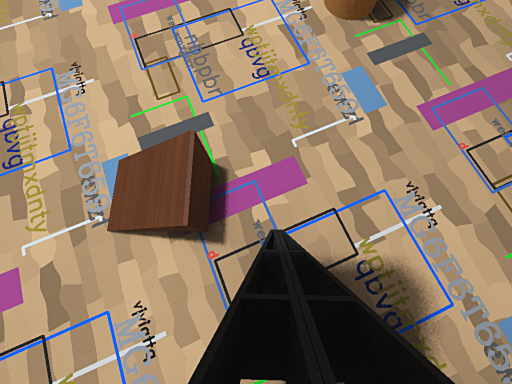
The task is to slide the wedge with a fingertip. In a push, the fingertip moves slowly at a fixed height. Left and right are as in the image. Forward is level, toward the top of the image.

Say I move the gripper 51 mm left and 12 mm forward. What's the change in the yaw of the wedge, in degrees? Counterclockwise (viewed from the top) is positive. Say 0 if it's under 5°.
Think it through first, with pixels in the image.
The push goes from (276, 241) to (179, 217).
In the image, it goes mostly left.
The center of mass is at (167, 189).
The push's line passes below the center of mass.
Pushing left, below the center of mass, turns it clockwise.
Answer: -24

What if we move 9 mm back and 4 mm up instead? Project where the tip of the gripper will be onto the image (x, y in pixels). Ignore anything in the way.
(277, 259)

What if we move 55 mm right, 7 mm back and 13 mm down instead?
(370, 253)

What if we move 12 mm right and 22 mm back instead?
(302, 286)
